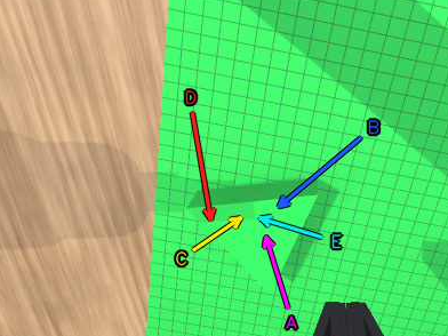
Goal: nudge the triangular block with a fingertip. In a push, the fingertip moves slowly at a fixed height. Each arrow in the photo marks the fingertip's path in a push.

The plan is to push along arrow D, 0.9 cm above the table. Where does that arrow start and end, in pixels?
From [192, 113] to [210, 219]

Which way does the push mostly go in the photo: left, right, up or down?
down

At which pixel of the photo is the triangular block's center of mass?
[260, 224]

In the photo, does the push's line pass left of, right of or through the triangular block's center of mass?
Left of it

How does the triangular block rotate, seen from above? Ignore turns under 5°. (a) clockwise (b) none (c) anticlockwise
c
